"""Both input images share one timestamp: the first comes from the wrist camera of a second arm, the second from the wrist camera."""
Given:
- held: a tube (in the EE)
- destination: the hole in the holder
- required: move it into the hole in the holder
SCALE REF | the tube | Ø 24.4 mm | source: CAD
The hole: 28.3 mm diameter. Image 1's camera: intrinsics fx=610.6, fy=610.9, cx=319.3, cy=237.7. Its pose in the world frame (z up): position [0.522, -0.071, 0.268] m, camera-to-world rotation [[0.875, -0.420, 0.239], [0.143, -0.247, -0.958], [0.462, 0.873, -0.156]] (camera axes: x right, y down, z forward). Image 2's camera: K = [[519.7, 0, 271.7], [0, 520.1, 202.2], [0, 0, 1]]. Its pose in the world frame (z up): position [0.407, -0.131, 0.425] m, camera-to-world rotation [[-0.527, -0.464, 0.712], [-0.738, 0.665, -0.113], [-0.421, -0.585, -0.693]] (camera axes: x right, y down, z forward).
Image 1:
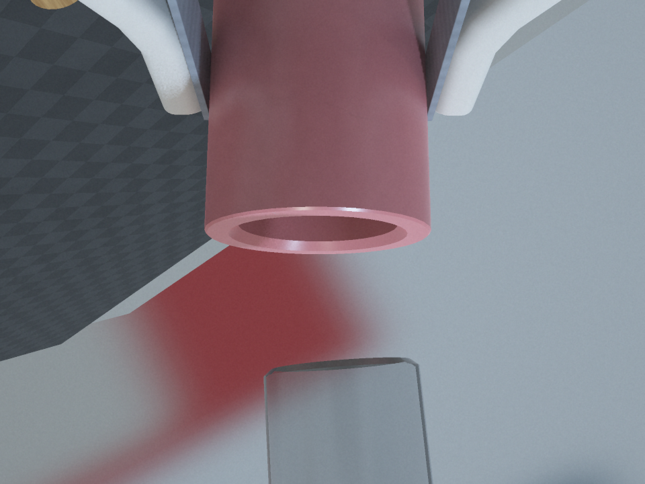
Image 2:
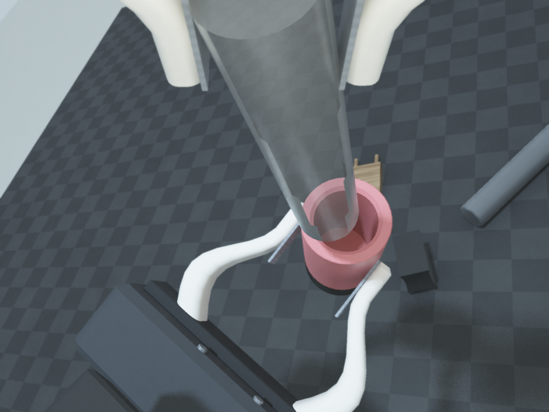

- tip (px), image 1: (340, 365)
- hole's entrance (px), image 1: (317, 235)
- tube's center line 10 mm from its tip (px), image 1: (346, 431)
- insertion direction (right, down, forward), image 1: [0.00, -0.98, 0.19]
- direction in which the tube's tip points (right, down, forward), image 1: [-0.07, -0.96, 0.27]
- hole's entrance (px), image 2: (346, 219)
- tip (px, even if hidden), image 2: (327, 212)
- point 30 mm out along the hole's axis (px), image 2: (349, 194)
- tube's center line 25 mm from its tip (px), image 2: (320, 190)
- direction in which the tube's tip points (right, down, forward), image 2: [0.20, 0.33, 0.93]
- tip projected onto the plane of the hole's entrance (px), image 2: (326, 229)
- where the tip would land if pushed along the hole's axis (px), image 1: (340, 225)
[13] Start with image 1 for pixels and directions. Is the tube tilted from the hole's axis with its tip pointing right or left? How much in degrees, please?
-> 4 degrees left
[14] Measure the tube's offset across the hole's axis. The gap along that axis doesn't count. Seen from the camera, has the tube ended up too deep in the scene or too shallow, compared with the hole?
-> Too shallow
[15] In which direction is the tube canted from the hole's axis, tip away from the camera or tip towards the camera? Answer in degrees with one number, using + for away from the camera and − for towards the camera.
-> 5
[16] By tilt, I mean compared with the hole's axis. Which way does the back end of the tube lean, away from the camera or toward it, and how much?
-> Toward the camera, 5 degrees.
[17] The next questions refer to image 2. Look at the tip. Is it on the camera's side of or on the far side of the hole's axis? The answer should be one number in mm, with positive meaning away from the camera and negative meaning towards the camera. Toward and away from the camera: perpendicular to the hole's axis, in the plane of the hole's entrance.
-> -5.3
